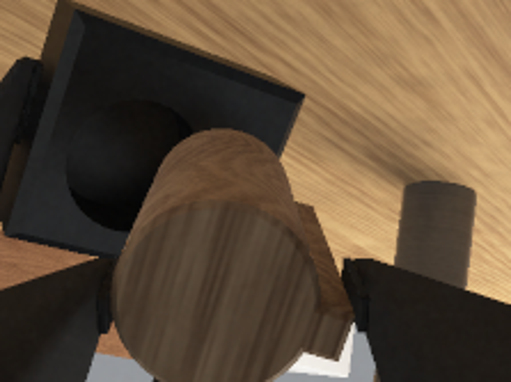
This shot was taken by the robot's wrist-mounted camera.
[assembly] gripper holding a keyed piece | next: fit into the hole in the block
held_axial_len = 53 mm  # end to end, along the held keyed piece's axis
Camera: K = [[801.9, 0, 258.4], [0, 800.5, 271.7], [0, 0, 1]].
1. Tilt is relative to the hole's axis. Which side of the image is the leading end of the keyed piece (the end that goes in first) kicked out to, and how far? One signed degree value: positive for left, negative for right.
-19°
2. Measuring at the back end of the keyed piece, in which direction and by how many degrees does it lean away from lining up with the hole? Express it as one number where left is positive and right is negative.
+19°
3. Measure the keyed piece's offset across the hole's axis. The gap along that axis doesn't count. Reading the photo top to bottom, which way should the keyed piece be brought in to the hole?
Toward the top
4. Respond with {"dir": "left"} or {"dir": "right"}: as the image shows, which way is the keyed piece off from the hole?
{"dir": "right"}
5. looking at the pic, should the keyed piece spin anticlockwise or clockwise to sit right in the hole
clockwise
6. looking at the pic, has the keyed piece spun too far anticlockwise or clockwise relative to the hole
anticlockwise
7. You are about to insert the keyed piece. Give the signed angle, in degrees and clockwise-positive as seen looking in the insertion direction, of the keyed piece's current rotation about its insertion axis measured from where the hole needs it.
-4°
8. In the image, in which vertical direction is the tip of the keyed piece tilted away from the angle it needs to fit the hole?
Down
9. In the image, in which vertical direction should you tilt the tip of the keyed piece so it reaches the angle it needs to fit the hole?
Up
